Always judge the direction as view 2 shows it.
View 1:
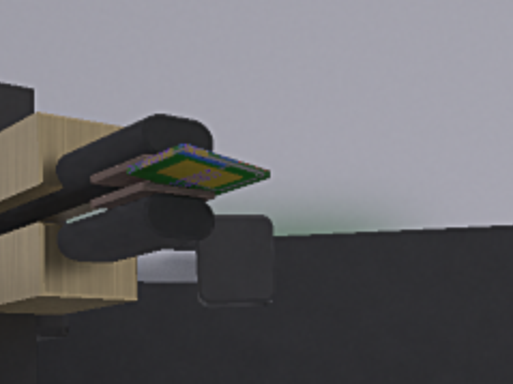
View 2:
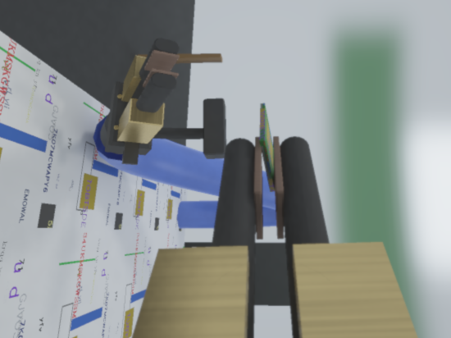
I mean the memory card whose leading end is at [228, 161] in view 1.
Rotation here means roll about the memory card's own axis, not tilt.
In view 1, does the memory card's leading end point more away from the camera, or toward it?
Toward
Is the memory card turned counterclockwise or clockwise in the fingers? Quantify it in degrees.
Counterclockwise, 8°
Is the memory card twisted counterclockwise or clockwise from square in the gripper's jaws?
Counterclockwise
